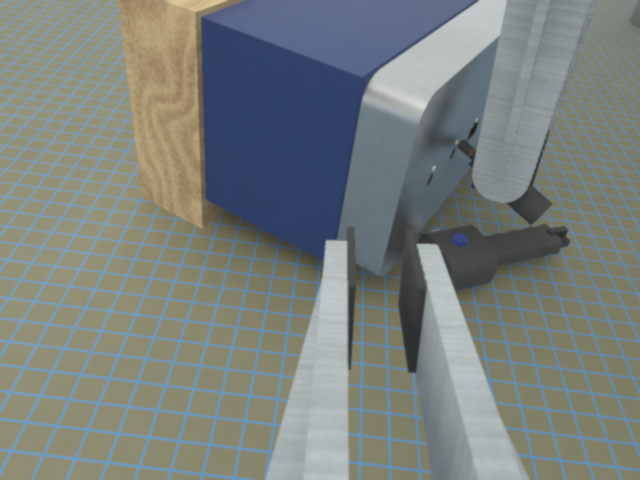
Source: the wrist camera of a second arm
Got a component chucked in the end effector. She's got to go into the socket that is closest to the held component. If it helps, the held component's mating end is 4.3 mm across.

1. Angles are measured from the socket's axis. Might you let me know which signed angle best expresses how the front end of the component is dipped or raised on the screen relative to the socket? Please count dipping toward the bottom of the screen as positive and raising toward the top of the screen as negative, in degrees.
-19°
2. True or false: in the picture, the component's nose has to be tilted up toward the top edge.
False
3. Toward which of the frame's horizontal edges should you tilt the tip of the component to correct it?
Toward the bottom edge
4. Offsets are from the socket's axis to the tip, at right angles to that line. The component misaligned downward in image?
No
